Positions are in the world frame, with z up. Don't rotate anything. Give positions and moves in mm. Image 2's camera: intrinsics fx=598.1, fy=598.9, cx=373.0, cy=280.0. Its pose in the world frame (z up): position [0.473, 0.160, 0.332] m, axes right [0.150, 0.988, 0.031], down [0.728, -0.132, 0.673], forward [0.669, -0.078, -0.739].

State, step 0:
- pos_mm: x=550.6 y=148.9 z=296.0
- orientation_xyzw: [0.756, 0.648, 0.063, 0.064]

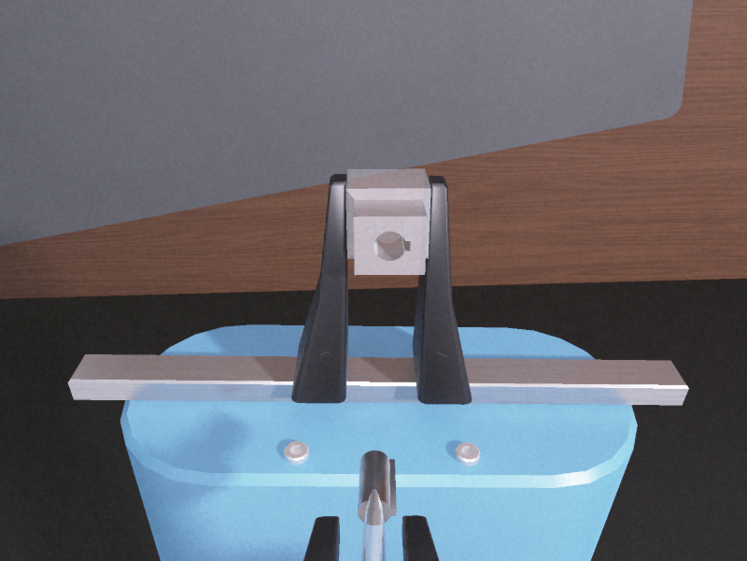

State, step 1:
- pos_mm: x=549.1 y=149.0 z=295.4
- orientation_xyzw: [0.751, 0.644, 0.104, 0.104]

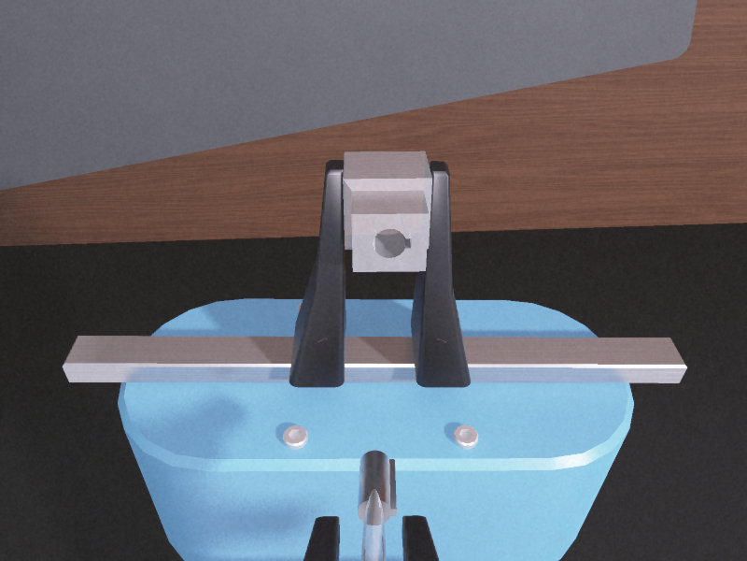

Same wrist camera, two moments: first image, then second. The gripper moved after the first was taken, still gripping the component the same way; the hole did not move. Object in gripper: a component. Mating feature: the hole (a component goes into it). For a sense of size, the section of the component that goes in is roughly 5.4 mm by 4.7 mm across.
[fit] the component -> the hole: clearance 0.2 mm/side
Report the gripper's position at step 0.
x=550.6 y=148.9 z=296.0

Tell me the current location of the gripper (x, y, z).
x=549.1 y=149.0 z=295.4
